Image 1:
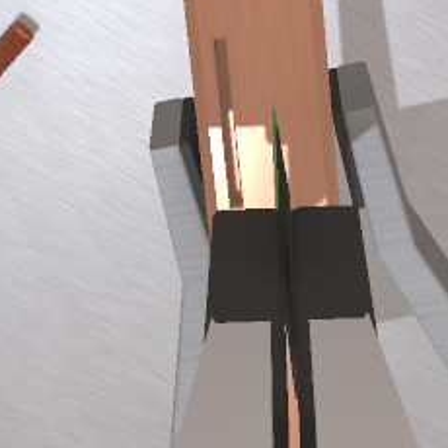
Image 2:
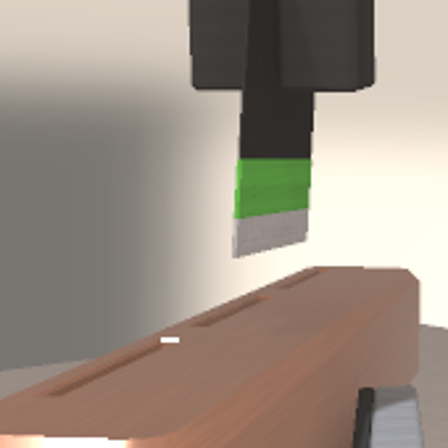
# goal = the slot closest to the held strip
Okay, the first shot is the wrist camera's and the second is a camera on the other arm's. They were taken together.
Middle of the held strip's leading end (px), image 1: [275, 184]
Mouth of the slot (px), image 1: [227, 124]
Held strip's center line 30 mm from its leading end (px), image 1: [290, 280]
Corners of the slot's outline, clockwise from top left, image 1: [213, 40], [224, 39], [241, 206], [231, 207]
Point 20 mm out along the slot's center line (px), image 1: [222, 175]
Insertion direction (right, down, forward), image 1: [0.01, -0.22, 0.98]
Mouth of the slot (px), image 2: [234, 309]
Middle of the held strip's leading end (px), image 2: [272, 248]
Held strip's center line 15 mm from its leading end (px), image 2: [280, 114]
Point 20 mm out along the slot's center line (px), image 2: [234, 140]
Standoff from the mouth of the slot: 8.0 mm
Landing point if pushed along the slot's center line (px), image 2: [272, 319]
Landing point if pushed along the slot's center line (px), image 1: [275, 163]
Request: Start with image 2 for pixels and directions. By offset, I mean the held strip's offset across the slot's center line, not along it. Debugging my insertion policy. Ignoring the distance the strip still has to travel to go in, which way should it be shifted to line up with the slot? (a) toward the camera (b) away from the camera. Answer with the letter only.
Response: b
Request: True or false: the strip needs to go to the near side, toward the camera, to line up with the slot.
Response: False
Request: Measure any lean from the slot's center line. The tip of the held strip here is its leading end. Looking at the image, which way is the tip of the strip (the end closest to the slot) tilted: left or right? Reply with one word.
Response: left
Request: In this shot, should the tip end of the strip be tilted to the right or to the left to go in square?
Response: It should be tilted to the right.
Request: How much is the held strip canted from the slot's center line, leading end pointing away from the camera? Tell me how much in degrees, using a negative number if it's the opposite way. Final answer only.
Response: 1
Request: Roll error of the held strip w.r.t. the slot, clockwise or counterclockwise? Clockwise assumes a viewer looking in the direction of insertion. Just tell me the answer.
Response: Clockwise
